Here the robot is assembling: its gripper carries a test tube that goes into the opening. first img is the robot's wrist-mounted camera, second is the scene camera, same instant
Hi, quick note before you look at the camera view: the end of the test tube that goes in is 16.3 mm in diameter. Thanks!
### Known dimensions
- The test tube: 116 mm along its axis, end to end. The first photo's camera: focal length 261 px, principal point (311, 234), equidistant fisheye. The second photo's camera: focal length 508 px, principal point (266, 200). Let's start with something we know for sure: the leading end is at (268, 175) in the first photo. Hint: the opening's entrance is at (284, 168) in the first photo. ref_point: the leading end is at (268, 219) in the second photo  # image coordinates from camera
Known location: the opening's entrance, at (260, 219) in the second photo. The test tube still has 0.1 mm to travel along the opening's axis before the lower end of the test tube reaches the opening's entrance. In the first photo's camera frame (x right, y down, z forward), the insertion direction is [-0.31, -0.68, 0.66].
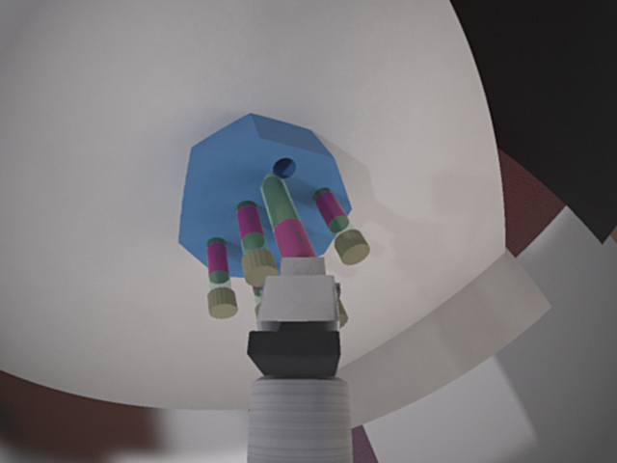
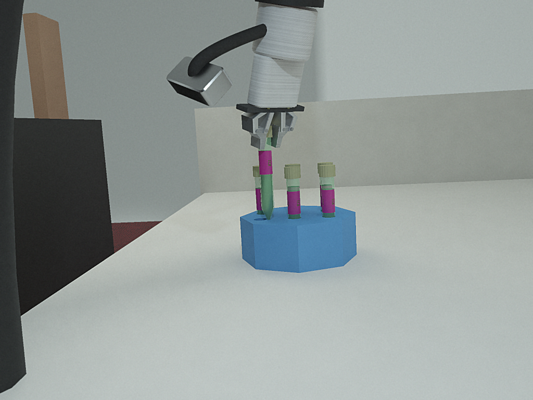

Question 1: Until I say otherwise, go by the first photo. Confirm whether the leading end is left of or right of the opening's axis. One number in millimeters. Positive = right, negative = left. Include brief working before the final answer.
Leading end at (268, 175), opening at (284, 168)
Gap along the axis ≈ 0.1 mm
Pushed straight in, it lands at (268, 175)
Its miss has a component of 17.1 px left
Scale that way ≈ 1.42 px/mm
Offset = 17.1 / 1.42 = 12.0 mm
=> -12.0
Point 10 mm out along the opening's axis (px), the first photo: (287, 175)
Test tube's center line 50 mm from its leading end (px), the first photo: (285, 220)
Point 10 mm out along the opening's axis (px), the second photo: (260, 211)
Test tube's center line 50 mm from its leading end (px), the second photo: (266, 180)
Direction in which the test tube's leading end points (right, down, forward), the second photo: [0.05, 0.99, 0.14]
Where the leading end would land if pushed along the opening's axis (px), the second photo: (268, 219)
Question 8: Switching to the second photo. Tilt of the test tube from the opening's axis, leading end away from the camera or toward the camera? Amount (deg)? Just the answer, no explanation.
0°
